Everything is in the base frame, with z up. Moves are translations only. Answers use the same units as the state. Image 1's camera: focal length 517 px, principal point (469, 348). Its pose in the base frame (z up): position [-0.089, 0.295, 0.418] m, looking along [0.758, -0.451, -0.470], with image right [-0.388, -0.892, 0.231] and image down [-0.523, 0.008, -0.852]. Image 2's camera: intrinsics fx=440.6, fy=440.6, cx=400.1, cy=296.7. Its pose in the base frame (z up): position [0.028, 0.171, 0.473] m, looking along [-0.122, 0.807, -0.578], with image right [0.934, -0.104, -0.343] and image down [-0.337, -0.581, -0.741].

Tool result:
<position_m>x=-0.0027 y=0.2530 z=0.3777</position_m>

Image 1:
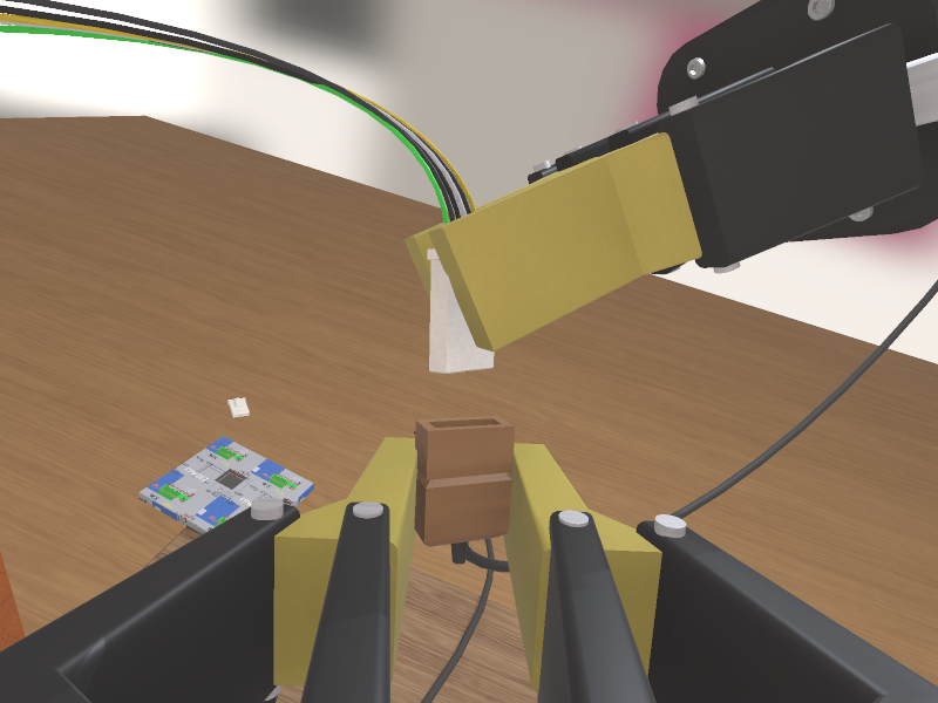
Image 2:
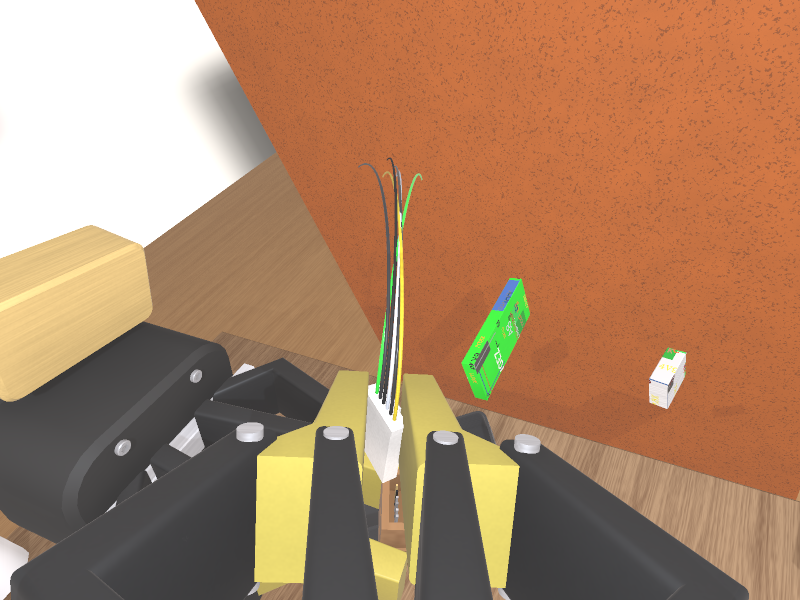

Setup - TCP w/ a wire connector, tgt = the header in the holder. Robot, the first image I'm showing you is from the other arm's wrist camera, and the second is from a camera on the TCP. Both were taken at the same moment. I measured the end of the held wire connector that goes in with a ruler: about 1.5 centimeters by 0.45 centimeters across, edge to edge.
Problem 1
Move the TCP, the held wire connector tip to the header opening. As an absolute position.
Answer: x=-0.0022 y=0.2485 z=0.3631
